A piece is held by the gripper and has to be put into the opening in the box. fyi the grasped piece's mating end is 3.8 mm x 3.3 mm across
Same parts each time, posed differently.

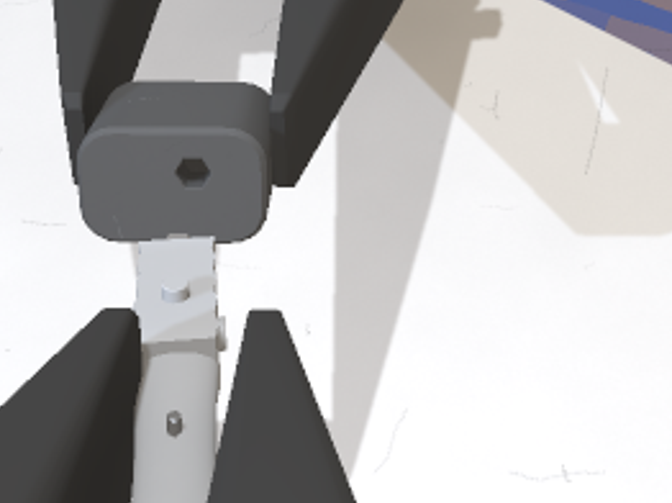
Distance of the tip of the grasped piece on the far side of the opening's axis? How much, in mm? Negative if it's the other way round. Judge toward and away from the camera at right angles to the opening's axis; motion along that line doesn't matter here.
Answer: -2.1
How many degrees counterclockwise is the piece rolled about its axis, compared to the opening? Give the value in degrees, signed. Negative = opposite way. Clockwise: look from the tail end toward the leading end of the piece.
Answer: 0
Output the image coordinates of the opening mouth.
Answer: (193, 173)
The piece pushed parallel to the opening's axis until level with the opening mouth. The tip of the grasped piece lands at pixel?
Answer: (206, 161)
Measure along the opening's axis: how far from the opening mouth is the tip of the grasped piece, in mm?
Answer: 21.3 mm

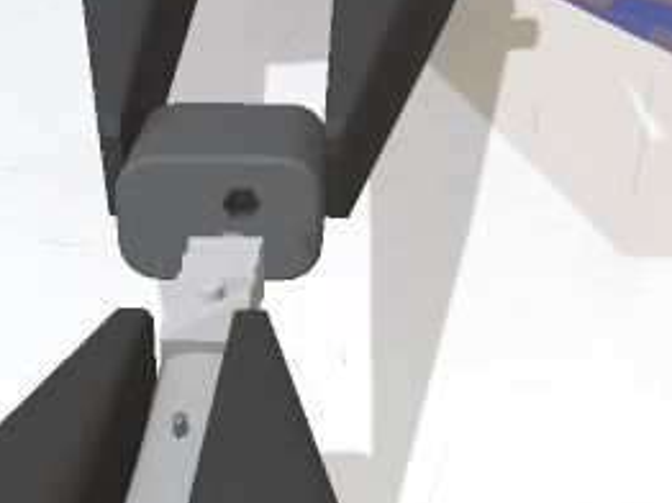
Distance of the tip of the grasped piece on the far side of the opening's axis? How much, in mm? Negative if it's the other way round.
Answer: 0.0
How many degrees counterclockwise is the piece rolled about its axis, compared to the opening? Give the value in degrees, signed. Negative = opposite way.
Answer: 0
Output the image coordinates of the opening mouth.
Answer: (242, 205)
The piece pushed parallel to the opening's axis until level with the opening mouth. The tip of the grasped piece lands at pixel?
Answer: (242, 205)
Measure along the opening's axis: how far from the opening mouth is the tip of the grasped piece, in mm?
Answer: 9.1 mm

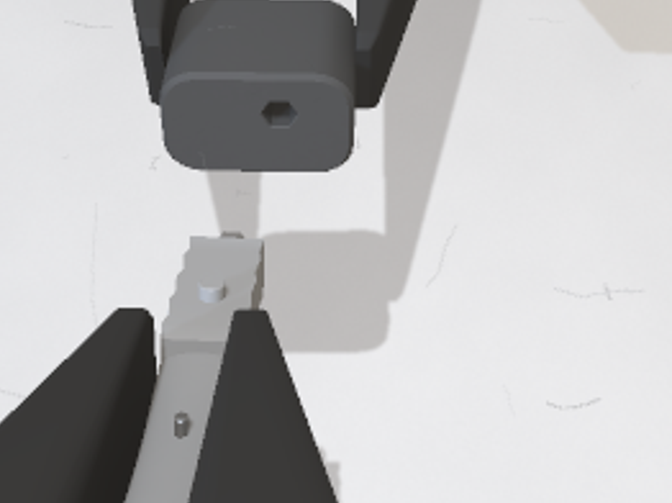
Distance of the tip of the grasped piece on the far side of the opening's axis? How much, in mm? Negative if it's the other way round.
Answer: 0.7
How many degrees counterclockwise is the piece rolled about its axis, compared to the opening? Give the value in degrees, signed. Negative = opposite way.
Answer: -1
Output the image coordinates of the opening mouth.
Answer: (279, 114)
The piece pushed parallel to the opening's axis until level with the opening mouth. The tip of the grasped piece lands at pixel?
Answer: (250, 115)
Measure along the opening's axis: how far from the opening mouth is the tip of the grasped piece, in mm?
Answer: 21.2 mm

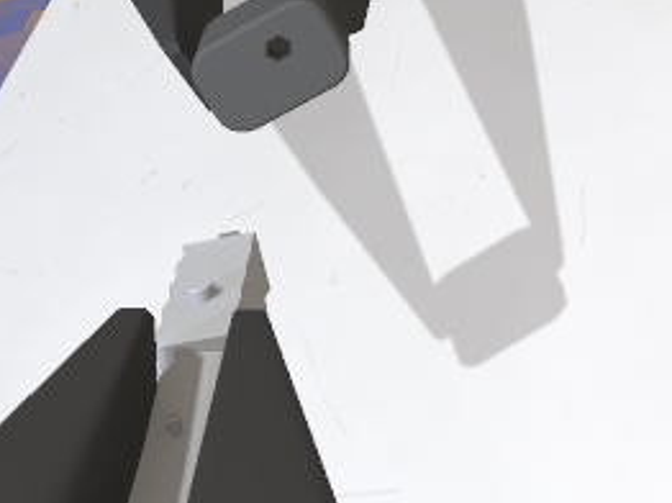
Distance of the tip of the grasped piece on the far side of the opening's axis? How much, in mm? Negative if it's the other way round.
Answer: 1.7
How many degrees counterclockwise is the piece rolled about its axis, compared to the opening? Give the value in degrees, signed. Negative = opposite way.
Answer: -17
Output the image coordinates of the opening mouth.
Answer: (279, 49)
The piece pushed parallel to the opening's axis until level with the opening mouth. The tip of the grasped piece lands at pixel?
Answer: (265, 57)
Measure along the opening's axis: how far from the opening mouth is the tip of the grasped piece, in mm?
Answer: 61.0 mm

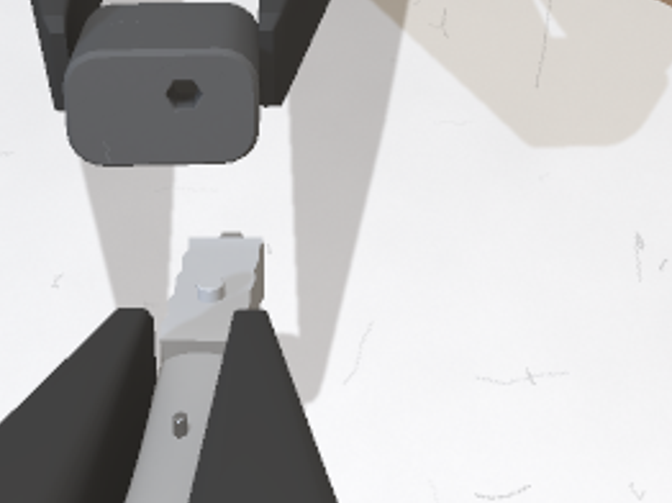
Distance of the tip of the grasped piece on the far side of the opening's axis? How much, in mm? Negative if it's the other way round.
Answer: 6.1
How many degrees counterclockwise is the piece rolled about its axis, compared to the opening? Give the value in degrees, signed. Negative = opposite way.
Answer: 0
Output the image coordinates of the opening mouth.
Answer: (183, 95)
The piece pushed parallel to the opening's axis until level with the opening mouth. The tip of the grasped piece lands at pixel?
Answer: (238, 145)
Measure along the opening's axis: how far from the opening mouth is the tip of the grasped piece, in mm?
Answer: 22.6 mm

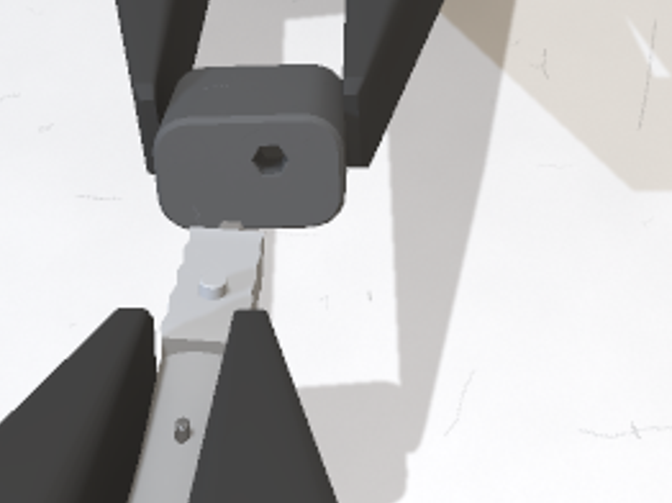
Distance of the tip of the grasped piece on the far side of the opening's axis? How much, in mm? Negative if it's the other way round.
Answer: -1.7
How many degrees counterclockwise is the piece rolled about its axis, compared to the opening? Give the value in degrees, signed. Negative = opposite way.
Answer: -7
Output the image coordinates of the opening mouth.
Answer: (270, 160)
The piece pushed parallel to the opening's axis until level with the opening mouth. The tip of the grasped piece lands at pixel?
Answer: (251, 144)
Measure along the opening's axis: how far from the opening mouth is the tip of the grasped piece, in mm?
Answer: 21.0 mm

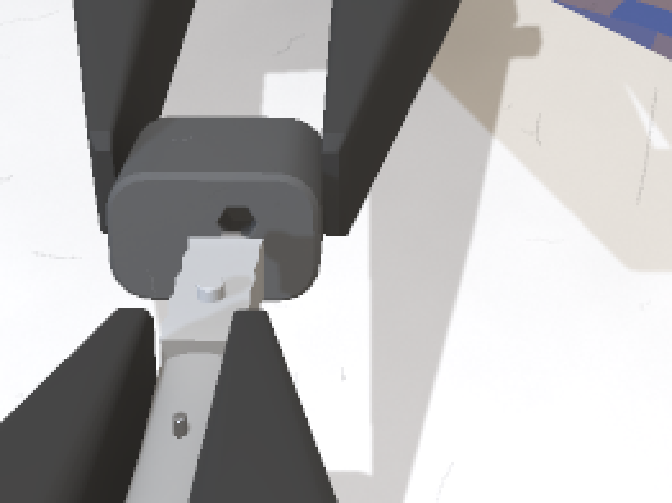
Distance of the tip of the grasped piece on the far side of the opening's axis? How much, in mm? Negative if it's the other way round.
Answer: 0.1
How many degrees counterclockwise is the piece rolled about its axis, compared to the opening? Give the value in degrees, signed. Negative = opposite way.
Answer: 0
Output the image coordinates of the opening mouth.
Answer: (237, 224)
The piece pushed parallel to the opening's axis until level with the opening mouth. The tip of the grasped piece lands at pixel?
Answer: (237, 224)
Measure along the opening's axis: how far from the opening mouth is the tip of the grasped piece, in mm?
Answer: 4.6 mm
